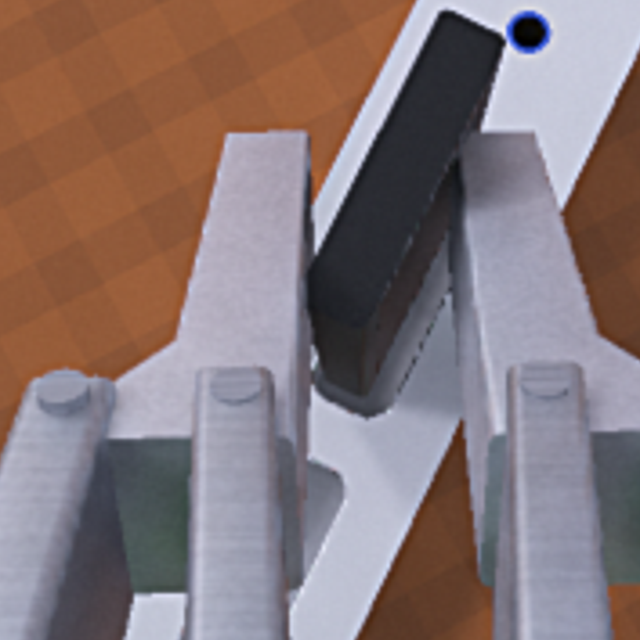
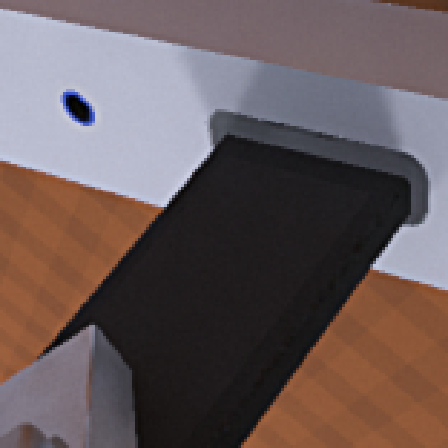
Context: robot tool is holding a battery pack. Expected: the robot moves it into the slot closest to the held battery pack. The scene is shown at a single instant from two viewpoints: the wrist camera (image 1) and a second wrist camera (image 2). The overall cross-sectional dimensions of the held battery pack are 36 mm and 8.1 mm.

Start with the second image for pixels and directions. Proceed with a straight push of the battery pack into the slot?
Yes. It's lined up and straight, so guide it straight in.

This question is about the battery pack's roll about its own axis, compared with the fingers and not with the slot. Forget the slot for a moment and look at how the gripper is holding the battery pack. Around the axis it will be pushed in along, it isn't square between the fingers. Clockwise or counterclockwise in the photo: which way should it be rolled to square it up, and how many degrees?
counterclockwise, 26.8 degrees

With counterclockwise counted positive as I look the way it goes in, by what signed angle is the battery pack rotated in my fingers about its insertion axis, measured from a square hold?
-26.8°
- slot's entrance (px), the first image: [397, 296]
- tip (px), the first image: [390, 294]
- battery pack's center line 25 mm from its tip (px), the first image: [393, 267]
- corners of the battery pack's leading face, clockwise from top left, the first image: [415, 191], [458, 211], [365, 400], [321, 379]
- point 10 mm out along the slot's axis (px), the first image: [399, 286]
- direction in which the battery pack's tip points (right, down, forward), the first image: [-0.04, 0.13, 0.99]
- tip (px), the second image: [314, 173]
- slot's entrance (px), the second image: [313, 167]
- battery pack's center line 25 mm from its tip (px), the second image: [236, 273]
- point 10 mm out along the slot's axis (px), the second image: [282, 205]
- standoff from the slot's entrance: 0.2 mm
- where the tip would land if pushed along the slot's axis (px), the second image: [315, 173]
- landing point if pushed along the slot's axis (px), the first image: [390, 294]
